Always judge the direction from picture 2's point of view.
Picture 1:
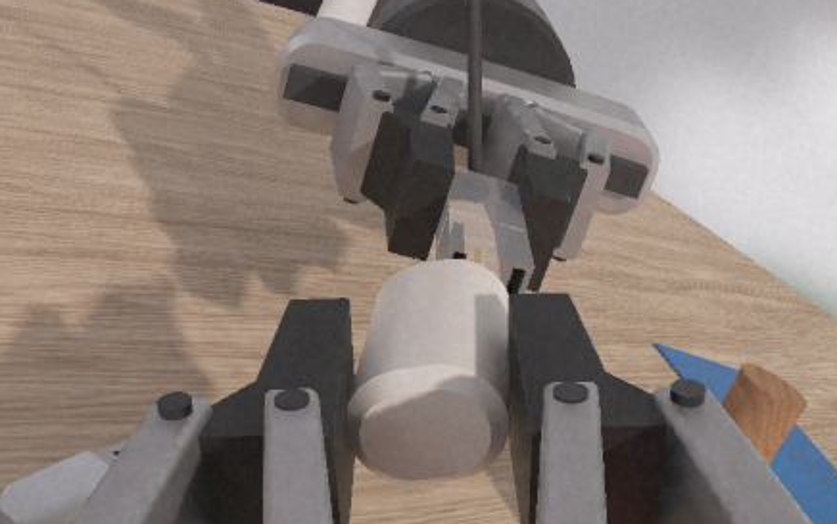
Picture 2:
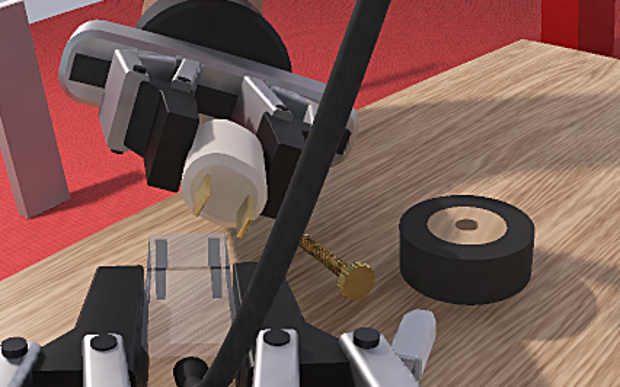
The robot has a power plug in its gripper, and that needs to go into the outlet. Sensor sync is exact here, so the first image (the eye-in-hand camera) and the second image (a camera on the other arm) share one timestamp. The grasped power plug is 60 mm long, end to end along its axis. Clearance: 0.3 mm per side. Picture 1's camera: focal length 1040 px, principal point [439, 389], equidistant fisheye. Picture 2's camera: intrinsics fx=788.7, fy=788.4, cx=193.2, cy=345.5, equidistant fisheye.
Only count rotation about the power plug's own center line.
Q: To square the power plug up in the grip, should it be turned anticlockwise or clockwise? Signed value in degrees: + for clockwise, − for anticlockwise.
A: -11.4

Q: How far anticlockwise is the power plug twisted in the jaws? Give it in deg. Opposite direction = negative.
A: -11.4
